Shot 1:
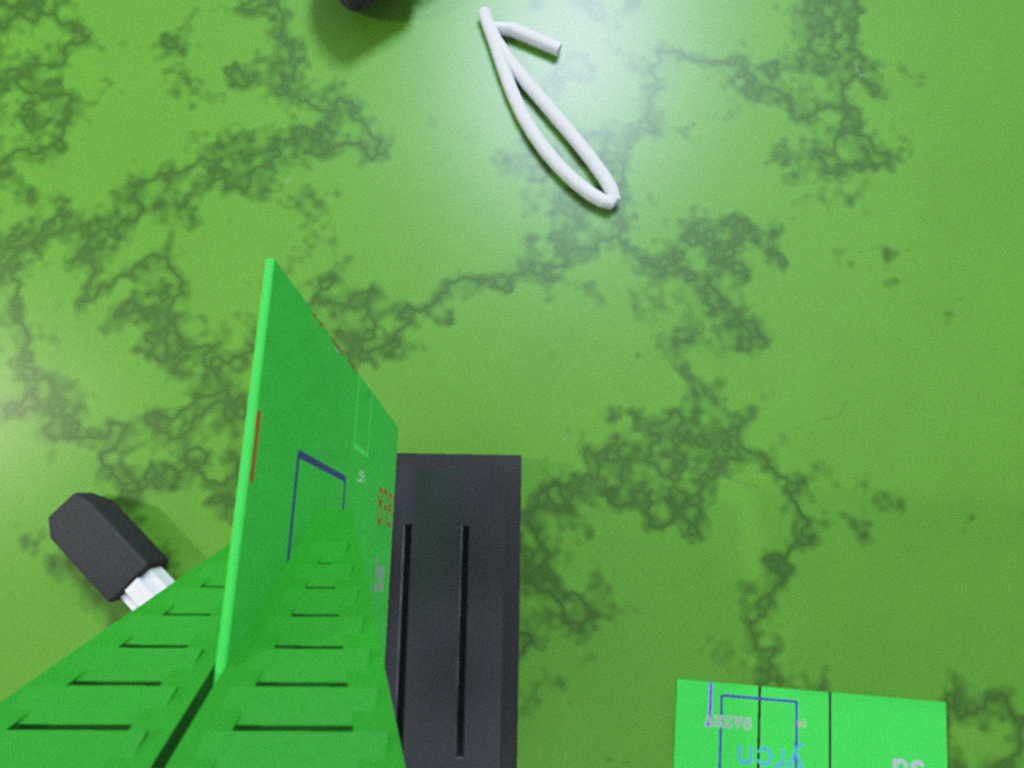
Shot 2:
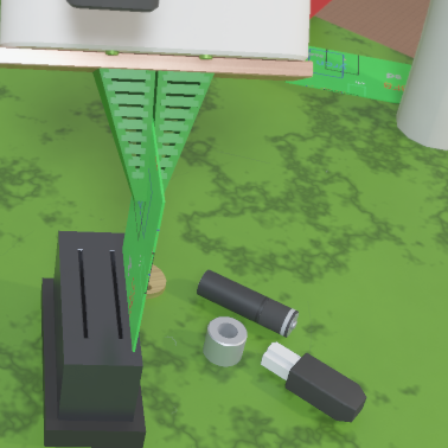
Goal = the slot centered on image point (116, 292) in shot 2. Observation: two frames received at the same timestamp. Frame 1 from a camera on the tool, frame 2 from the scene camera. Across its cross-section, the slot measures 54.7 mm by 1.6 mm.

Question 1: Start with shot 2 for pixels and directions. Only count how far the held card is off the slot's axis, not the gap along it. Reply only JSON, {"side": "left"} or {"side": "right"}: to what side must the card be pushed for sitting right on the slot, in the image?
{"side": "left"}
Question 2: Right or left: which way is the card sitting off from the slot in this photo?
right
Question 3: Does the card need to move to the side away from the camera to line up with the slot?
Yes
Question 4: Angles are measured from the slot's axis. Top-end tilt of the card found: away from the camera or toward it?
The top end is tilted 6.3° toward the camera.
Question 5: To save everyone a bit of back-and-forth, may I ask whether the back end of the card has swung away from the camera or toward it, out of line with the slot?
Toward
